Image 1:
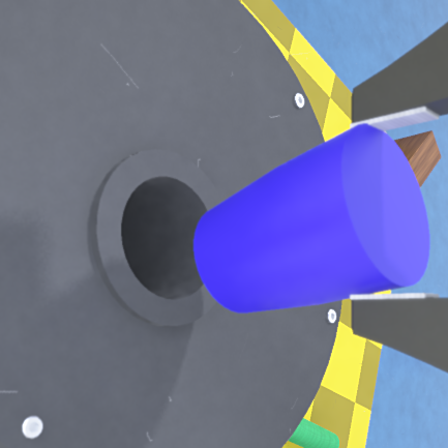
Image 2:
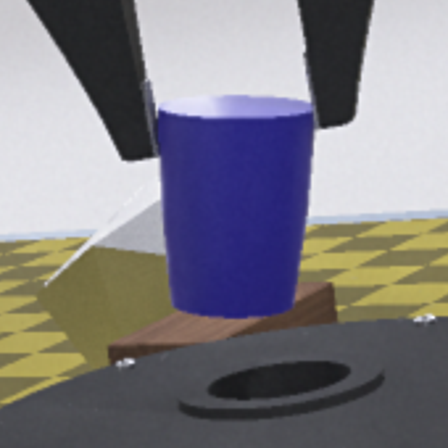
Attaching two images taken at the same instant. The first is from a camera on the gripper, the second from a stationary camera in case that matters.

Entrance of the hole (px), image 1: [171, 238]
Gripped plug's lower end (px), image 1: [234, 259]
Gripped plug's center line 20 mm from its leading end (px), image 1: [299, 236]
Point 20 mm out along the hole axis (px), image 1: [227, 227]
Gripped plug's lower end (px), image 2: [232, 303]
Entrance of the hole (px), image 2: [278, 379]
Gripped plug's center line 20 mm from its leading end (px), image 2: [234, 211]
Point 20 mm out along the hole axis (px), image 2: [266, 290]
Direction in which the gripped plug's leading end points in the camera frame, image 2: [0.01, 0.95, 0.32]
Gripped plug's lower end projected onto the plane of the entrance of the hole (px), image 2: [244, 387]
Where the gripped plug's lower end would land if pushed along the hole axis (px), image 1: [182, 266]
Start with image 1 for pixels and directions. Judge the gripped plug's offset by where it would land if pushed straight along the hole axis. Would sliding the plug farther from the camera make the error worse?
Yes
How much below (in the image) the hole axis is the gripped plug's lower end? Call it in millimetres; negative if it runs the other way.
+7.6
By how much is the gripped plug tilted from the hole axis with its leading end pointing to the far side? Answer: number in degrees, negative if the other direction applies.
-2.8
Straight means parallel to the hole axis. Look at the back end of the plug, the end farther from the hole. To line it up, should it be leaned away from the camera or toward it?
Toward it
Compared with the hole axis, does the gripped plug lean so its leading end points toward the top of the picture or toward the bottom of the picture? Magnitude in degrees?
Down, 9.0 deg
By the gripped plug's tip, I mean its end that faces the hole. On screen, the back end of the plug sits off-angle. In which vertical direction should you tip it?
Down
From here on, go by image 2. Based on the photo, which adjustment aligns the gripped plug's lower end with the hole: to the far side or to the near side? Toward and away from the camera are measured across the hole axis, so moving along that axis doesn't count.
Far side
